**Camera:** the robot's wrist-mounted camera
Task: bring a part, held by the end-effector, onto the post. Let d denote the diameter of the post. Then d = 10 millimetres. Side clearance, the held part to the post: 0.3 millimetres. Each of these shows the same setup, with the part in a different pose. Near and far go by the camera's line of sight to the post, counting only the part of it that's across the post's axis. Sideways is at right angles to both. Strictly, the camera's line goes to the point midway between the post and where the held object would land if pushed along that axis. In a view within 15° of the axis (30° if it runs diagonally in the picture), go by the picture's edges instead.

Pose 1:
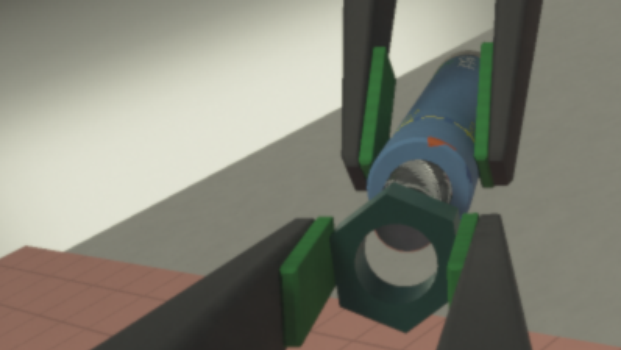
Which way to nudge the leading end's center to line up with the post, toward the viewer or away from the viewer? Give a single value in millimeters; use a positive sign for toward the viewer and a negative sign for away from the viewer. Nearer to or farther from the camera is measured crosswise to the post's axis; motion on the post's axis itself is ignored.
3.4
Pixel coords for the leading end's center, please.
(404, 248)
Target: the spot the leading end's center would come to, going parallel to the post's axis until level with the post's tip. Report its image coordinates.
(405, 244)
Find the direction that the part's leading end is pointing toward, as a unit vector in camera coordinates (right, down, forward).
[-0.01, -0.12, 0.99]

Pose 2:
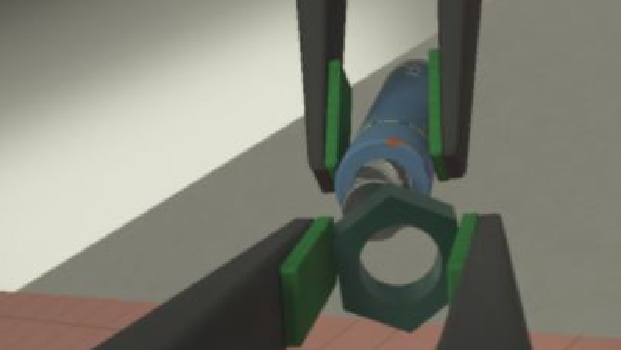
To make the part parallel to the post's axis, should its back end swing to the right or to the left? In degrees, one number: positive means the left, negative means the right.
5
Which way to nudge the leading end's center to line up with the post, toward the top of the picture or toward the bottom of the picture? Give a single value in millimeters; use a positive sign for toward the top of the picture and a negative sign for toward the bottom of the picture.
-0.4
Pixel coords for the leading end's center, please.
(398, 247)
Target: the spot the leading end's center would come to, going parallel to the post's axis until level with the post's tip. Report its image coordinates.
(408, 208)
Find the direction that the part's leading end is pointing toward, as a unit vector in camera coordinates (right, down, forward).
[-0.16, -0.15, 0.98]

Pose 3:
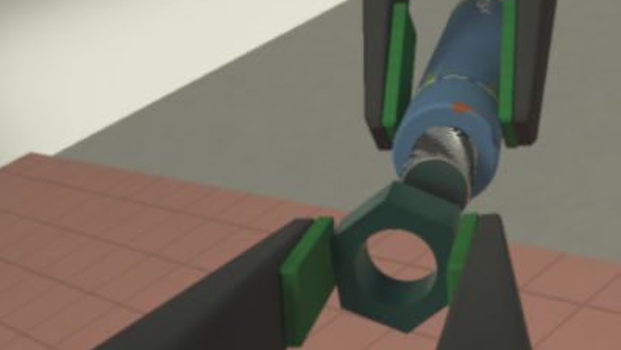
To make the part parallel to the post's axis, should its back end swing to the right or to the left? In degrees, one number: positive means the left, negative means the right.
-2
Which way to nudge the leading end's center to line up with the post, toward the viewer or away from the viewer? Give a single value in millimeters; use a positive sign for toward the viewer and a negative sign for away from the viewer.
7.7
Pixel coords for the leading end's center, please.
(405, 244)
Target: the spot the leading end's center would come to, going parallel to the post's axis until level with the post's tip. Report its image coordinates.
(407, 239)
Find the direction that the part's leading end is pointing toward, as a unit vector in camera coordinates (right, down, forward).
[0.02, -0.25, 0.97]

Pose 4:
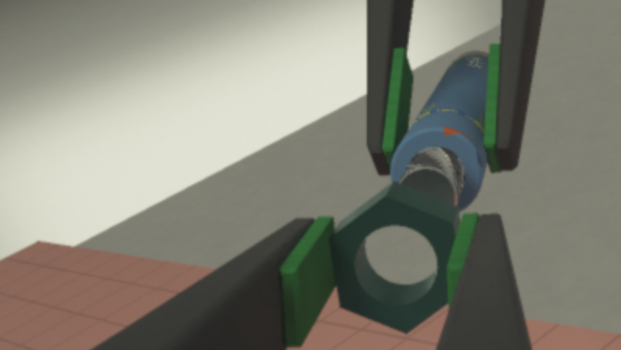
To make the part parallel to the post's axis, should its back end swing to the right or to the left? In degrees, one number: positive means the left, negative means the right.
0
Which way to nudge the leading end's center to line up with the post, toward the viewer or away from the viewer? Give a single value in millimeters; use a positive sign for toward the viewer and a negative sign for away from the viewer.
0.0
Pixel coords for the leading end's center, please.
(404, 246)
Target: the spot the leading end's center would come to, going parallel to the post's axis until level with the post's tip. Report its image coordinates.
(426, 197)
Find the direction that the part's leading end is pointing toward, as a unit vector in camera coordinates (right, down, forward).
[-0.01, -0.17, 0.99]

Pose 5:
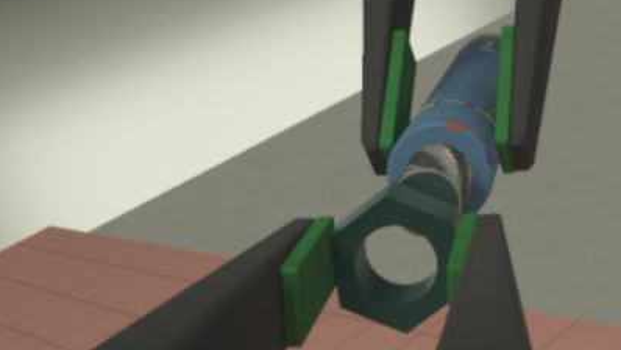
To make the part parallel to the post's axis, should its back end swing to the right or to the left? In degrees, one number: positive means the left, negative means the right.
1
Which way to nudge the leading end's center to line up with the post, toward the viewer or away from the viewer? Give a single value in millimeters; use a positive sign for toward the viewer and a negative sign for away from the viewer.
6.4
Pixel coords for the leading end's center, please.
(404, 246)
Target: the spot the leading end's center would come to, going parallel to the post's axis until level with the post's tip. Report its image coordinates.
(405, 244)
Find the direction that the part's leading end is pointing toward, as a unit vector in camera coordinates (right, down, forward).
[-0.01, -0.17, 0.99]

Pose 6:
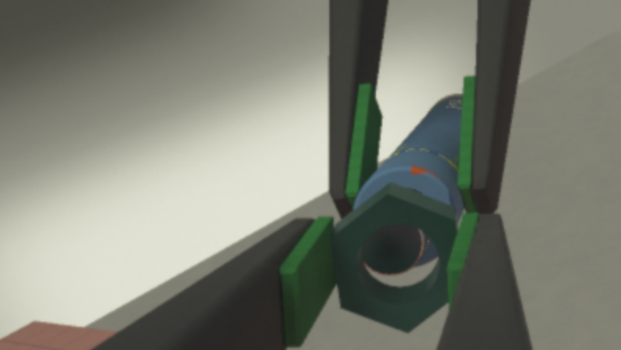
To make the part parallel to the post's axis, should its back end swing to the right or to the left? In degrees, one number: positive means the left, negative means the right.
5
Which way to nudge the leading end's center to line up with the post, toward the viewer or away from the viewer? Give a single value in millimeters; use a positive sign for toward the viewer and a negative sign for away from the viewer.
-1.5
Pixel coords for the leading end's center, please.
(400, 248)
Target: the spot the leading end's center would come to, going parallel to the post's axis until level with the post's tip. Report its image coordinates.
(405, 240)
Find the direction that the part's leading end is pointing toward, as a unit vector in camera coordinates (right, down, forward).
[-0.10, -0.12, 0.99]

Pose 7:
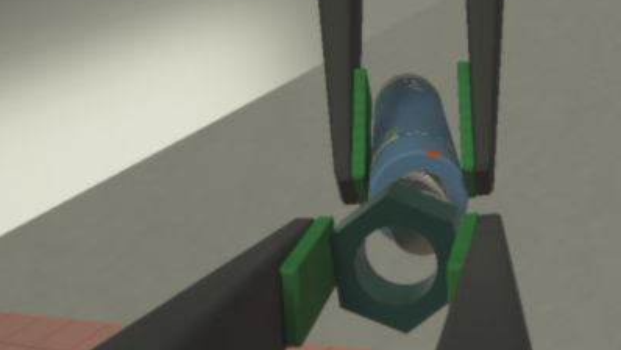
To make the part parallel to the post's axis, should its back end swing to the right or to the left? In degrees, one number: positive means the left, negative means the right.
-8
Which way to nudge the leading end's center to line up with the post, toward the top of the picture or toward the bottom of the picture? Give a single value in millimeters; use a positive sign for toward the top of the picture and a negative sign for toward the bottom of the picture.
-0.3
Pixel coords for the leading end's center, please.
(404, 246)
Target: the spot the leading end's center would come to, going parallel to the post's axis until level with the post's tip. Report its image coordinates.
(403, 222)
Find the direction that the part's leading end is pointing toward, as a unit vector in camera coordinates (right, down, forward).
[-0.01, -0.17, 0.99]
